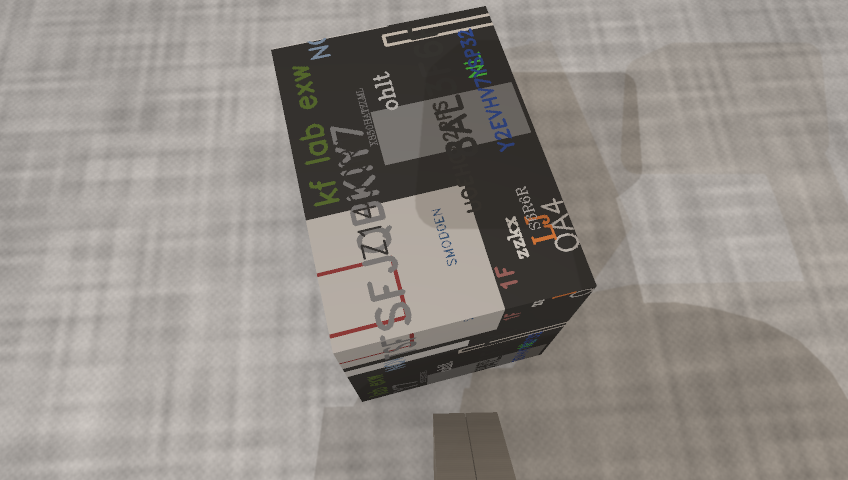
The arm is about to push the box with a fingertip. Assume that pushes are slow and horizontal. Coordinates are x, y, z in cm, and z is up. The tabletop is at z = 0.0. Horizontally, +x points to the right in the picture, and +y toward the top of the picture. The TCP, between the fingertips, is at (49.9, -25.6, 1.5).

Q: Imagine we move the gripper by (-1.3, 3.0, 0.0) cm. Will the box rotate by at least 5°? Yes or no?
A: Yes

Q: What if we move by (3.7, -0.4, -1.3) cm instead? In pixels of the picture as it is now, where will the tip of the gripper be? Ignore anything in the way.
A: (623, 471)

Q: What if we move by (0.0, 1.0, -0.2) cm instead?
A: (462, 399)
